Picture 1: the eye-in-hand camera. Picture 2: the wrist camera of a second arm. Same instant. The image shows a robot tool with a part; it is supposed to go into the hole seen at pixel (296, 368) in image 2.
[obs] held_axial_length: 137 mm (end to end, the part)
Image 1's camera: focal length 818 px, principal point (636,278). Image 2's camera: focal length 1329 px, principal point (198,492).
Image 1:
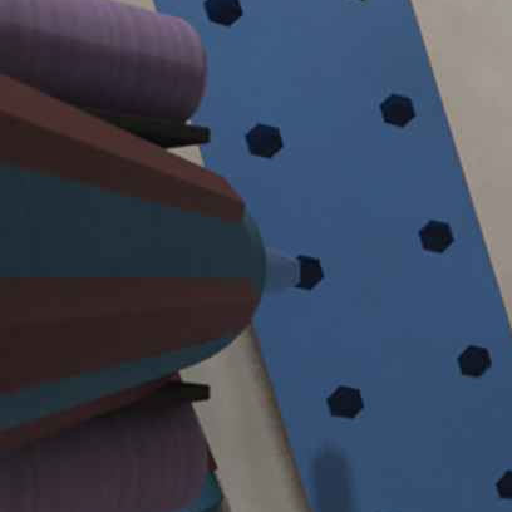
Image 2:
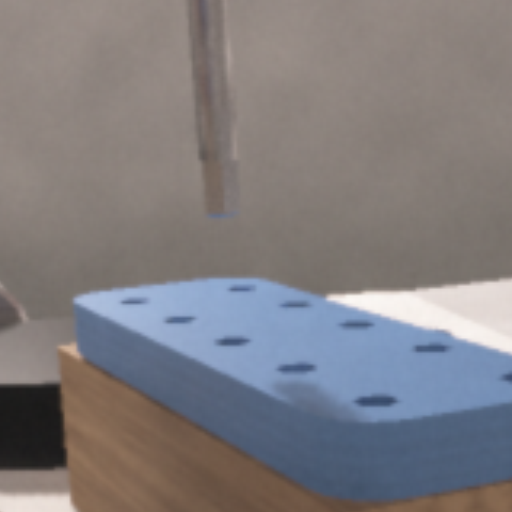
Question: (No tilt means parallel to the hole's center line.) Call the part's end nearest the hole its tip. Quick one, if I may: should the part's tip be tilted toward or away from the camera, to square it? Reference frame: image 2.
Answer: Toward
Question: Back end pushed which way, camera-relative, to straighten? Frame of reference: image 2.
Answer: Away from the camera.
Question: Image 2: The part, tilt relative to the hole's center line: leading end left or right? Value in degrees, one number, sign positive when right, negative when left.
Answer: +1
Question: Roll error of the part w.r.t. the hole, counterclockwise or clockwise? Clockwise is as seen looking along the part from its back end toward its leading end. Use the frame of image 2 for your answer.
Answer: Clockwise
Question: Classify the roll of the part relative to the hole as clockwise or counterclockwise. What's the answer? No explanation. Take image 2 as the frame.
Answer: Clockwise
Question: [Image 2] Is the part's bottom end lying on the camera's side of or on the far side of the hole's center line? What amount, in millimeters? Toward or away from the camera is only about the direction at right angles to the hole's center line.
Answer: Far side, 23 mm
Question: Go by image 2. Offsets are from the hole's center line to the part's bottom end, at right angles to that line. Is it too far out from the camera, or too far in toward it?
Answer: Too far out from the camera, 23 mm.
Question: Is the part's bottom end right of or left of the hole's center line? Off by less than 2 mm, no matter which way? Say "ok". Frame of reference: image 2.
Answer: Left
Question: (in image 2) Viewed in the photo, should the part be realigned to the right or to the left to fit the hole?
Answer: Right
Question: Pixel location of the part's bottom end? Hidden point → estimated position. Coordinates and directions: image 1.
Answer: (280,272)
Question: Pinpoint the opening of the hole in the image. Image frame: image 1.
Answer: (345,403)
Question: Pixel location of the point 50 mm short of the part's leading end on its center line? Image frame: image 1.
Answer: (193,268)
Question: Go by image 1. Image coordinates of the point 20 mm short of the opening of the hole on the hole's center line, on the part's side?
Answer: (335,412)
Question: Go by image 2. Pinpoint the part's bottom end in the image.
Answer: (222,214)
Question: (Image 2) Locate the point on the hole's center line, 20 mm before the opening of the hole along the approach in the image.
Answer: (293,251)
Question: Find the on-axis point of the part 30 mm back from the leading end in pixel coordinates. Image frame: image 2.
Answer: (210,42)
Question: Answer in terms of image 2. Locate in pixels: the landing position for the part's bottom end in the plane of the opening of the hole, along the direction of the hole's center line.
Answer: (228,343)
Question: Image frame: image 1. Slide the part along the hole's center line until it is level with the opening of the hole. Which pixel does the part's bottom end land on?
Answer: (300,280)
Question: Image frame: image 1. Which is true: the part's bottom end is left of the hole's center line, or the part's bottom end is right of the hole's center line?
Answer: Left
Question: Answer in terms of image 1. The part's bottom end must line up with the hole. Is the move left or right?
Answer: Right
